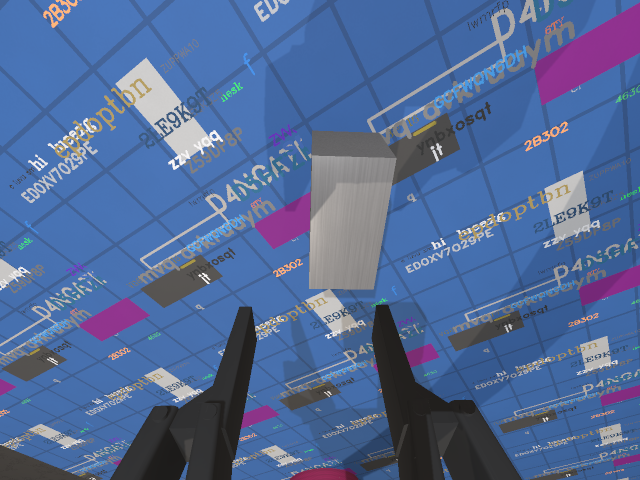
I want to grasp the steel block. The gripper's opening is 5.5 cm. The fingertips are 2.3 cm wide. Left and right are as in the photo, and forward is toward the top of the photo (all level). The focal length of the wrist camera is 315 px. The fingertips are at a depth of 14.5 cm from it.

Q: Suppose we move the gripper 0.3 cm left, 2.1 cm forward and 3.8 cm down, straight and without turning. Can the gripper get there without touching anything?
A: No

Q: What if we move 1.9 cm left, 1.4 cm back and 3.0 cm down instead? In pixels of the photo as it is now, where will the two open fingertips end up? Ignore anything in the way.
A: [232, 301] and [329, 300]

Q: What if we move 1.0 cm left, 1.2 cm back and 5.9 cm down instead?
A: [254, 265] and [340, 265]

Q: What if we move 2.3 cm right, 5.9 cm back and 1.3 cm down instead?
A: [307, 374] and [398, 373]

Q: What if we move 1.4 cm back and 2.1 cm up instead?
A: [250, 383] and [378, 381]

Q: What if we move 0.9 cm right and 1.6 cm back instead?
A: [276, 345] and [388, 344]

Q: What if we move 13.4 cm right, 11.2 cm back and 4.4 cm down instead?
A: [452, 376] and [521, 374]

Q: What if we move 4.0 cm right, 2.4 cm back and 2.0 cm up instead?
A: [342, 392] and [463, 390]
